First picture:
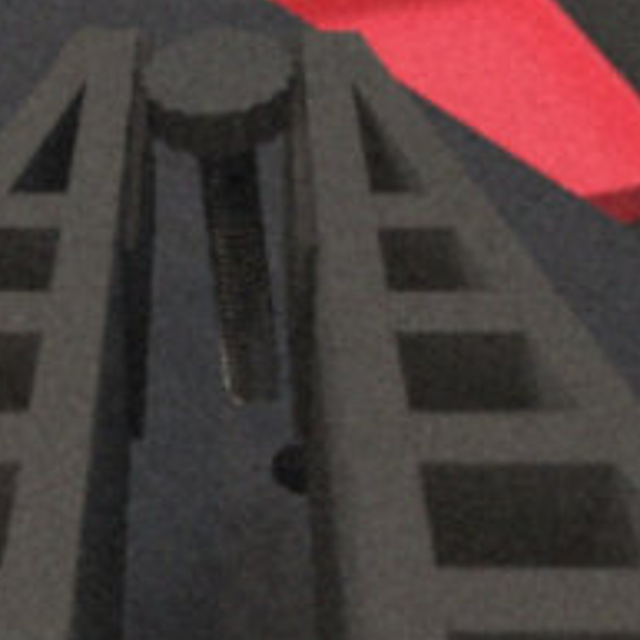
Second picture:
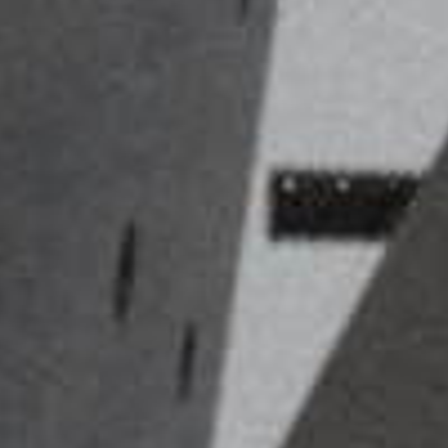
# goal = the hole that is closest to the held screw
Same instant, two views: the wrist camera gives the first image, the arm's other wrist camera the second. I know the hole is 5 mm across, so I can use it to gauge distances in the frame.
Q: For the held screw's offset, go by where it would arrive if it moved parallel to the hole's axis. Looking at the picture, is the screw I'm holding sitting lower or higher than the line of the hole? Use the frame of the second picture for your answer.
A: higher
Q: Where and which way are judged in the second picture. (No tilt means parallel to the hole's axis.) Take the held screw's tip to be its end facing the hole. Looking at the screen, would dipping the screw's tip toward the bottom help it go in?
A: No
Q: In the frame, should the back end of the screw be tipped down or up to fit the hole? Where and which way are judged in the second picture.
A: down
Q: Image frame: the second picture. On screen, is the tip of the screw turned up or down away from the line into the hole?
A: down
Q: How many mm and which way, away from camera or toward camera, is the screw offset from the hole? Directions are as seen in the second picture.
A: 1.3 mm toward the camera.
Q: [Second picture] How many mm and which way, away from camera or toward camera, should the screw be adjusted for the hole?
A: 1.3 mm away from the camera.
